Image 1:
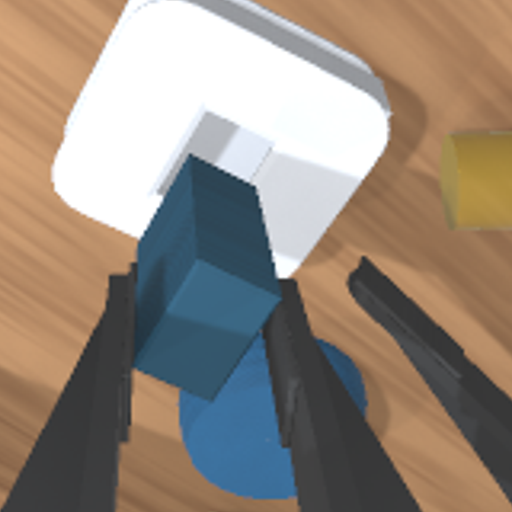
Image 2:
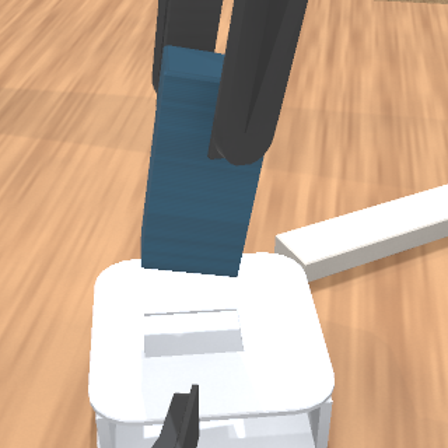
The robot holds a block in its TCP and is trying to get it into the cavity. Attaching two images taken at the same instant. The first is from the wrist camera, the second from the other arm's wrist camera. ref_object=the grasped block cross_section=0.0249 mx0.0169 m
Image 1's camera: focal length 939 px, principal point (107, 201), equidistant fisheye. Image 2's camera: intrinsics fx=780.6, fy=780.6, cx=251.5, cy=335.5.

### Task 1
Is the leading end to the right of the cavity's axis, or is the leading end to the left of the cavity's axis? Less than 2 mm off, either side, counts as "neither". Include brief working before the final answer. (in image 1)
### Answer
Leading end at (195, 214), cavity at (214, 170)
Gap along the axis ≈ 21.8 mm
Pushed straight in, it lands at (199, 164)
Its miss has a component of 15.8 px to the left
Scale that way ≈ 4.09 px/mm
Offset = 15.8 / 4.09 = 3.9 mm
Answer: Left
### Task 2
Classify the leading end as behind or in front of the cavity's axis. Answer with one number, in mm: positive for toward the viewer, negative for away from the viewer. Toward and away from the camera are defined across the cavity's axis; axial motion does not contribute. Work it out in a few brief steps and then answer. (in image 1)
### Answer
Image 1: leading end at (195, 214), cavity at (214, 170)
Image 2: leading end at (187, 256), cavity at (192, 329)
Let g be the gap along the axis, d the offset away from image 1's camera, and s the offset to the right in image 1
s ≈ -3.9 mm
In image 1 it looks 9.9 mm out along the axis: 0.52 g + 0.86 d + 0.01 s = 9.9
In image 2 it looks 19.4 mm out along the axis: 0.77 g - 0.29 d - 0.57 s = 19.4
Solving: g = 21.7 mm, d = -1.6 mm
Answer: 1.6
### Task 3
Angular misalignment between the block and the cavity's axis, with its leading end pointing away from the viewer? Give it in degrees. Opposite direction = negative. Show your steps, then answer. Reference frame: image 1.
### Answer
If it were straight, the block would be seen about 34° from end-on
It's seen about 25° from end-on
Its tail end leans 34 - 25 = 9° toward the viewer, so its leading end points away from the viewer
Answer: 9
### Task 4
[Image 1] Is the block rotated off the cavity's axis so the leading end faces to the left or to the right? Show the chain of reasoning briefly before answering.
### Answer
Leading end at (195, 214)
50 mm back along its center line: (205, 331)
If it were straight, that would be at (184, 367)
The difference has a component of 18.3 px to the right
At about 5.58 px/mm, that's 18.3 / 5.58 = 3.3 mm
Its tail end leans asin(3.3 / 50) = 4° that way, so its leading end points to the left
Answer: Left
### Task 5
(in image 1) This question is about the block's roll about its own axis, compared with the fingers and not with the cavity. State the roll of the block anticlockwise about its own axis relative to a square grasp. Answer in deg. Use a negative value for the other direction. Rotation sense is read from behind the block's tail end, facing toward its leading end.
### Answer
-26
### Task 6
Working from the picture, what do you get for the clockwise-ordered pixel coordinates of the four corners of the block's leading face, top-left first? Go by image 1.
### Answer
(190, 156), (250, 186), (200, 268), (142, 241)
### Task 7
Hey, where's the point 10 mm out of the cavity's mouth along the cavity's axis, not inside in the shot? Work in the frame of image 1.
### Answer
(213, 192)
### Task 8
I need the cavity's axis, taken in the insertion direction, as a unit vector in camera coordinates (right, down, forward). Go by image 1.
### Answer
[0.12, -0.55, 0.83]
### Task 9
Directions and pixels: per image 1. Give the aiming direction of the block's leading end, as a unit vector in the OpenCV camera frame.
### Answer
[0.05, -0.40, 0.91]
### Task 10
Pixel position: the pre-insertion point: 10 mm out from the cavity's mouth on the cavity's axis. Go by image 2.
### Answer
(191, 301)
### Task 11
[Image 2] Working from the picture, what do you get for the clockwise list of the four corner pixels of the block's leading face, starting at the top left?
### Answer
(143, 236), (228, 245), (233, 277), (143, 268)
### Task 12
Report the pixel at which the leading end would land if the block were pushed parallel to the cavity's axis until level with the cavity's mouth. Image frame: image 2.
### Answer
(190, 320)
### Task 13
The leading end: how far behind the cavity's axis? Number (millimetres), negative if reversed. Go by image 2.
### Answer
4.1
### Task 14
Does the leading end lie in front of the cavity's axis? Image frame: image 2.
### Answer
No
